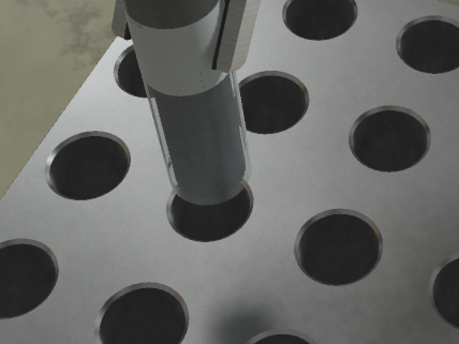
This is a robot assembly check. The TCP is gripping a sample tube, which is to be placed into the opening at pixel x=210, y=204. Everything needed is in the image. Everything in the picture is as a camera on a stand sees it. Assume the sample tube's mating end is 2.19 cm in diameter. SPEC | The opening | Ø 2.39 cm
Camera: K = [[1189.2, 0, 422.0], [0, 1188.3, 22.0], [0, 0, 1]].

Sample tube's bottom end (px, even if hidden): [211, 172]
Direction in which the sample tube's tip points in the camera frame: [-0.01, 0.67, 0.74]
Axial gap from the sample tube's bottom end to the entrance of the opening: 42.3 mm
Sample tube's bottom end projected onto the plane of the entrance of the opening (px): [229, 255]
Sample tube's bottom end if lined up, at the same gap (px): [190, 119]
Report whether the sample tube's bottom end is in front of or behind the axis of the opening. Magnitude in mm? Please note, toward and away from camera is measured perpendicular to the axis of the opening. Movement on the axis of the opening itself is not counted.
19.1 mm in front
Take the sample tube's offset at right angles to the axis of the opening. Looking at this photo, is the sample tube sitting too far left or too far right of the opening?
It's sitting too far right.
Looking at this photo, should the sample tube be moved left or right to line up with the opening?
It should be moved left.
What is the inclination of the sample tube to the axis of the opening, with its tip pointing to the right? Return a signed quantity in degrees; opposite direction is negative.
0
